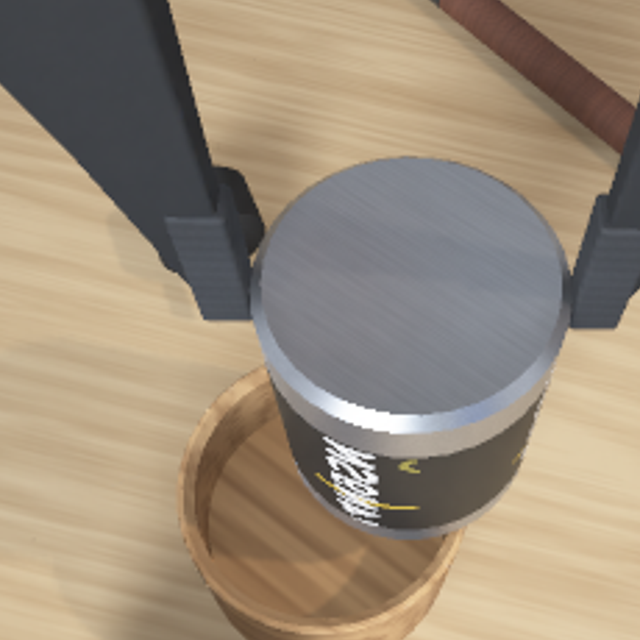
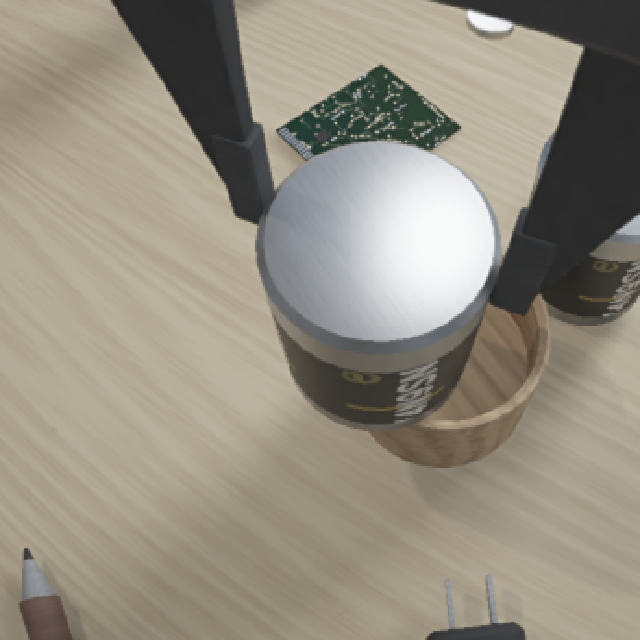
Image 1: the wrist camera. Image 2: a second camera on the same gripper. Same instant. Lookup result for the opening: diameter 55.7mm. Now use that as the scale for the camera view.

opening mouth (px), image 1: (327, 480)
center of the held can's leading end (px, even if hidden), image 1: (409, 424)
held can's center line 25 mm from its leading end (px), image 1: (410, 375)
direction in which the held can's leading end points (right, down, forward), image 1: [-0.04, 0.50, 0.87]
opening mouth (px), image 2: (446, 328)
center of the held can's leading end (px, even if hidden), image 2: (376, 346)
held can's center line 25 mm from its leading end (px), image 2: (377, 309)
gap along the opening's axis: 1.5 mm
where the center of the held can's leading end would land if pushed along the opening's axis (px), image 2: (376, 348)
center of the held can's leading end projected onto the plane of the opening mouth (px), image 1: (408, 427)
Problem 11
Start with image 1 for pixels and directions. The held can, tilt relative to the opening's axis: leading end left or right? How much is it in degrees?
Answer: right, 3 degrees
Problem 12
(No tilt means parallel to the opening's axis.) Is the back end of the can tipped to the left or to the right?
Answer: left
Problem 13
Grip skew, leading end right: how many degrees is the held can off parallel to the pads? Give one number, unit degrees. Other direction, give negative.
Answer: 0
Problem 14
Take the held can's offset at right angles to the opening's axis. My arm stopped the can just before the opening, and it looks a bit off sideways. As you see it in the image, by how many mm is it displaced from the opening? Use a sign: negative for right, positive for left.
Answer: -16.7 mm
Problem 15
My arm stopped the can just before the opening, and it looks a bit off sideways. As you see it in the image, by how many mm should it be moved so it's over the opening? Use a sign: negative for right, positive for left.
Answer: +16.7 mm
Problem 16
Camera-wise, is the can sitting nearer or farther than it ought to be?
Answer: farther
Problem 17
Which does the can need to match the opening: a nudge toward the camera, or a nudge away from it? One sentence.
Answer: It needs a nudge toward the camera.
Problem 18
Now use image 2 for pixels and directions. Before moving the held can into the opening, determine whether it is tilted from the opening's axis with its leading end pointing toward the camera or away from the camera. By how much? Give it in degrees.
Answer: away, 1 degree
